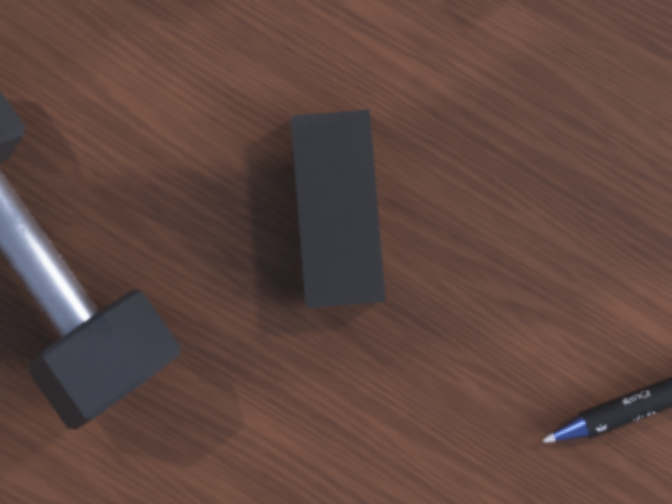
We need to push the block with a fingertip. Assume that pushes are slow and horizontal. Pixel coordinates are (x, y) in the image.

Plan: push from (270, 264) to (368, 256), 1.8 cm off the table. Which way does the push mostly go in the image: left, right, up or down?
right

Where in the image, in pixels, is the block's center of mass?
(337, 208)

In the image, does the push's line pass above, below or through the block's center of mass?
Below it

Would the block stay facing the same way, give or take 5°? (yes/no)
no
